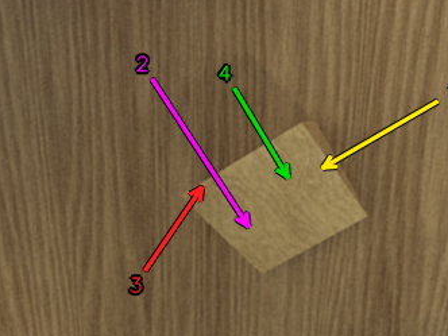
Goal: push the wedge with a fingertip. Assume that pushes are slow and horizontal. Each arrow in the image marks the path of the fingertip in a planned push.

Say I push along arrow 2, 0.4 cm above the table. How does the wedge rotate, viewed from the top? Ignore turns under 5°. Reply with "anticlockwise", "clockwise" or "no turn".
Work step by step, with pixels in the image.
The push goes from (152, 79) to (247, 225).
In the image, it goes mostly down.
The center of mass is at (275, 191).
The push's line passes left of the center of mass.
Pushing down, left of the center of mass, turns it counterclockwise.
Answer: anticlockwise
